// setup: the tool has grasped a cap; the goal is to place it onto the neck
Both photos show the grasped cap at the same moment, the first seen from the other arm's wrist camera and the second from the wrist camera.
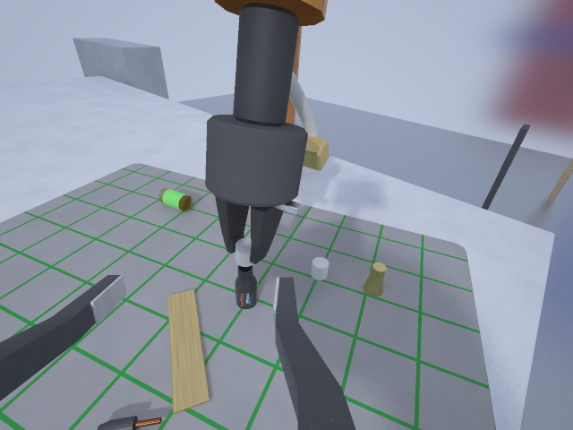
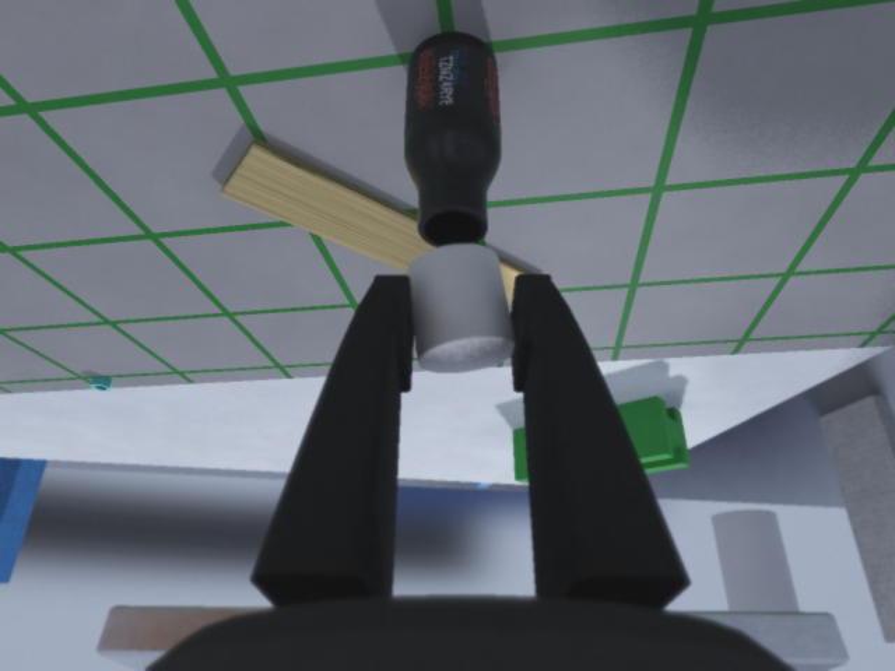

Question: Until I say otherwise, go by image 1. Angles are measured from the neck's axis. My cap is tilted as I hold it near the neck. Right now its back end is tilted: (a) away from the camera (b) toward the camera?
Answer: b
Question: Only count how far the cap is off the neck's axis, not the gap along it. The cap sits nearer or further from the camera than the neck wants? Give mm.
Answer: Further, 1 mm.
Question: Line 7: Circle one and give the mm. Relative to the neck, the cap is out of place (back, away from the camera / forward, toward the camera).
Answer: Back, away from the camera, 1 mm
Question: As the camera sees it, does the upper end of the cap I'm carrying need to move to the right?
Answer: No
